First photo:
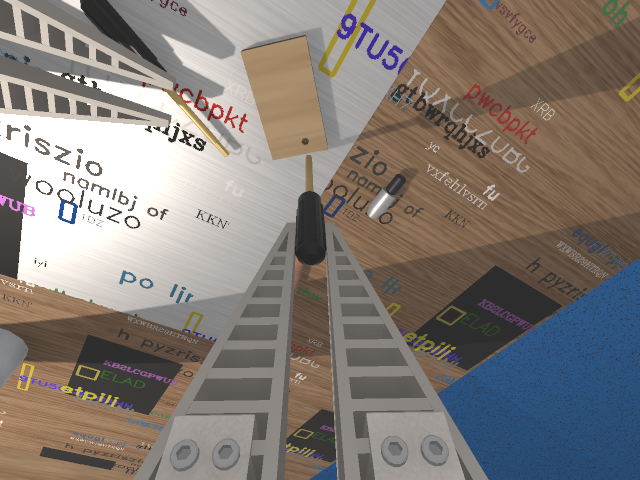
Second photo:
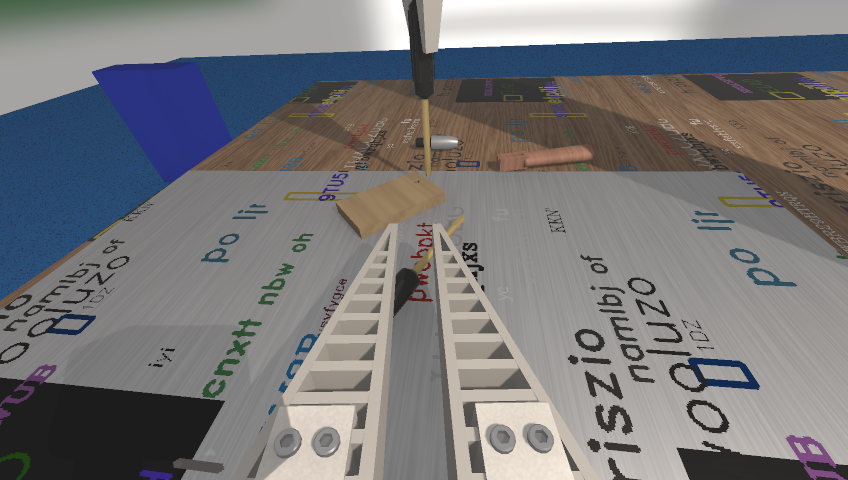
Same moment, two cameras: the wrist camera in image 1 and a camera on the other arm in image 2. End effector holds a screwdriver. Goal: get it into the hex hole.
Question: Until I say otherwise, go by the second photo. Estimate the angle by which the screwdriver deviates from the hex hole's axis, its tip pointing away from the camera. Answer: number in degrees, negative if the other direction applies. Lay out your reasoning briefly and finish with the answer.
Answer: If it were straight, the screwdriver would be seen about 61° from end-on
It's seen about 62° from end-on
Its rear end leans 62 - 61 = 1° further from the camera, so its tip points nearer to the camera
Final answer: -1
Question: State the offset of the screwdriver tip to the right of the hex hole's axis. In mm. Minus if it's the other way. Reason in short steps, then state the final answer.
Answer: Tip at (428, 175), hex hole at (416, 181)
Gap along the axis ≈ 0.9 mm
Pushed straight in, it lands at (428, 176)
Its miss has a component of 12.5 px to the right
Scale that way ≈ 1.43 px/mm
Offset = 12.5 / 1.43 = 8.7 mm
Final answer: 8.7
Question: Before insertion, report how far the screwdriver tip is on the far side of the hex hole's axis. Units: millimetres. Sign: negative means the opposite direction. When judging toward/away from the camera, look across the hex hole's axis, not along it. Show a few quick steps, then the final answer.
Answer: The second photo: tip at (428, 175), hex hole at (416, 181)
The first photo: tip at (308, 157), hex hole at (305, 141)
Let g be the gap along the axis, d the offset away from the second photo's camera, and s the offset to the right in the second photo
s ≈ 8.8 mm
In the second photo it looks 3.3 mm out along the axis: 0.86 g + 0.5 d - 0.01 s = 3.3
In the first photo it looks 2.3 mm across the axis (right is positive): 0.95 d - 0.3 s = 2.3
Solving: g = 0.9 mm, d = 5.2 mm
Final answer: 5.2
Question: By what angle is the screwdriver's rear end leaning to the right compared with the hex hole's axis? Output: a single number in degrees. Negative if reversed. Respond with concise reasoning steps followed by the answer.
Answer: Tip at (428, 175)
50 mm back along its center line: (424, 101)
If it were straight, that would be at (424, 102)
The difference has a component of 0.9 px to the right
At about 1.65 px/mm, that's 0.9 / 1.65 = 0.5 mm
Its rear end leans asin(0.5 / 50) = 1° that way, so its tip points to the left
Final answer: 1
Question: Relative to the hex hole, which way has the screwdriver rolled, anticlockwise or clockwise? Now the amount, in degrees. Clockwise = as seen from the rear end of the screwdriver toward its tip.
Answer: Hard to tell from this view: probably between 26° clockwise and 10° anticlockwise. A closer look or another angle would help.
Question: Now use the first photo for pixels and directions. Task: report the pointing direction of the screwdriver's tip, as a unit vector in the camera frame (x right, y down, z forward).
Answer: [-0.04, -0.60, 0.80]
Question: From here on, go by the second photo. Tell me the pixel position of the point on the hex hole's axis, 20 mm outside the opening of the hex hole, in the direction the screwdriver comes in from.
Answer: (413, 154)
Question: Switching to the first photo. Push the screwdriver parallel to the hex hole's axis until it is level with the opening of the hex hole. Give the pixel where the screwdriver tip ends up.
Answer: (308, 157)
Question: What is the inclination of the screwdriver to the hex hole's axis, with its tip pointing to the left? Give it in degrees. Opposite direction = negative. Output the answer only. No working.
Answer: 1
